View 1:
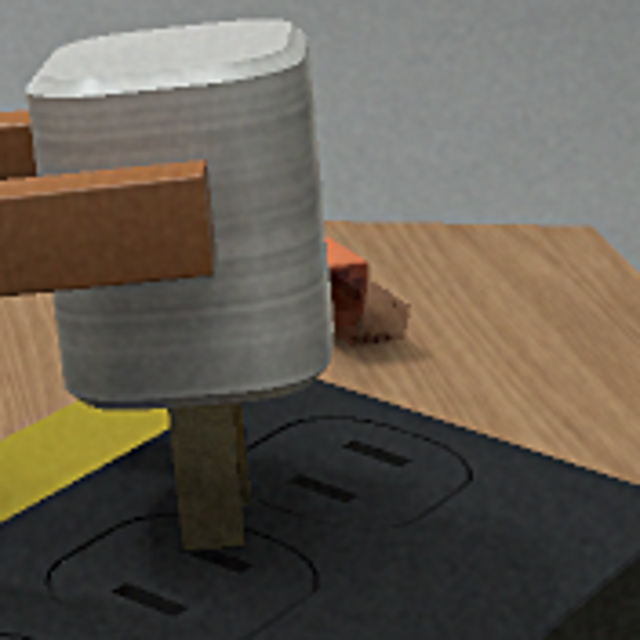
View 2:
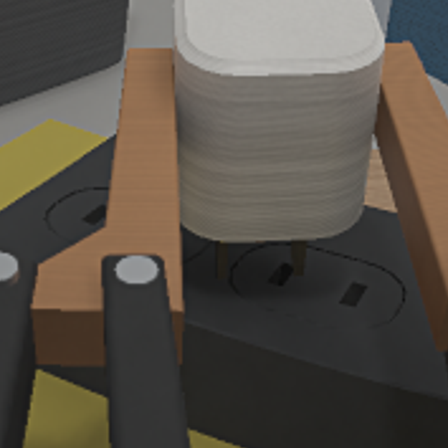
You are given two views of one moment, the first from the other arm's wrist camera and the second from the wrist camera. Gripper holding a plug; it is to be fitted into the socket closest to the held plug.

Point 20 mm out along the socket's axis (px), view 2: [337, 181]
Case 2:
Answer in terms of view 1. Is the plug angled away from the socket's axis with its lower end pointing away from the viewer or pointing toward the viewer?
Toward
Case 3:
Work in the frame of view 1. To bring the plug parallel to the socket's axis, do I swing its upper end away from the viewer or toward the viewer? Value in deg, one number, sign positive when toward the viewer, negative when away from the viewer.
6
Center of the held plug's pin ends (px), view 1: [218, 527]
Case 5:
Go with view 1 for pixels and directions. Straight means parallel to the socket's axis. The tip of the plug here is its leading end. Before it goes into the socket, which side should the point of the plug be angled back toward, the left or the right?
It should be angled back toward the left.
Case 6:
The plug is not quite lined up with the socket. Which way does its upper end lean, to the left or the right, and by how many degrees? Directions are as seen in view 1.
To the left, 13°
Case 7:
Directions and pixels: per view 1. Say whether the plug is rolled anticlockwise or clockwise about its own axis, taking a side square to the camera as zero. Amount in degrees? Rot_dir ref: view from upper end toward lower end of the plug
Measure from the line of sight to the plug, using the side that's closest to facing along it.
Clockwise, 6°
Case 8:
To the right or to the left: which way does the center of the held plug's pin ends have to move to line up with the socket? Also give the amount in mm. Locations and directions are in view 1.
Left, 3.0 mm
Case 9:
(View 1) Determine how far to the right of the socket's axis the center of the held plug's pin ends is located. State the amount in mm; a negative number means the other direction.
3.0
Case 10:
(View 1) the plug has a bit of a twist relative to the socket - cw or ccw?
ccw
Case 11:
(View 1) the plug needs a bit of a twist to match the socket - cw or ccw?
cw
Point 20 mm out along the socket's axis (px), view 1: [205, 401]
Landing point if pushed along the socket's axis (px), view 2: [257, 273]
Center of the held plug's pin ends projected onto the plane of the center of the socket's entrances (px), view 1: [217, 539]
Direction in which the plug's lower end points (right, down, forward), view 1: [0.14, 0.94, 0.31]
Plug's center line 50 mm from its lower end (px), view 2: [277, 18]
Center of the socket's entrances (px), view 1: [183, 578]
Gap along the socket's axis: 1.5 mm
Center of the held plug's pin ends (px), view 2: [258, 266]
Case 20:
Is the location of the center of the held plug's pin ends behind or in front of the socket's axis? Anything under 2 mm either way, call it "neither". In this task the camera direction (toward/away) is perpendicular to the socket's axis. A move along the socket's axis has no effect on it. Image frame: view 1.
Behind
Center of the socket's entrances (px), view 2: [317, 284]
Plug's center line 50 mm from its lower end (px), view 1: [168, 57]
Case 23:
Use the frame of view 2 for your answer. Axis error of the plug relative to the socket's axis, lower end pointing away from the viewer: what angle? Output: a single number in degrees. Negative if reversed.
14
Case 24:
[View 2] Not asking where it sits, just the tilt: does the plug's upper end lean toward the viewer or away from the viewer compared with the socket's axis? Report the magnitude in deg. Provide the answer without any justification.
Toward, 14°
